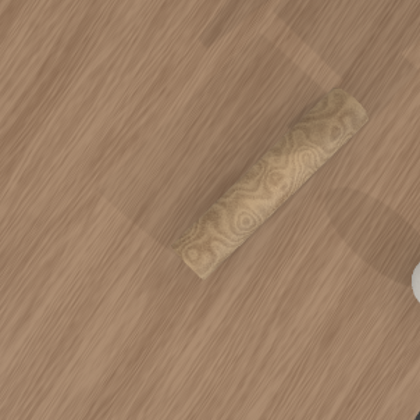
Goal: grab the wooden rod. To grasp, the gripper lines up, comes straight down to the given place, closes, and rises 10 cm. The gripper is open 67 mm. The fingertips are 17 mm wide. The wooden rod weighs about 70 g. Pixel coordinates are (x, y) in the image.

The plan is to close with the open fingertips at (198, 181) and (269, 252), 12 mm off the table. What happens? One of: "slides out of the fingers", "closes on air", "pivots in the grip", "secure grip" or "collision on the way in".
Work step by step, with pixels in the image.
Way in: clear.
The fingers overlap it by 20 mm from their tips.
Width at the pads: 31 mm
Once gripped, the pads press on it head-on.
Weight: about 70 g
Center of mass: (269, 183), 32 mm horizontally from the middle of where it's gripped
The pads can hold that.
Answer: secure grip
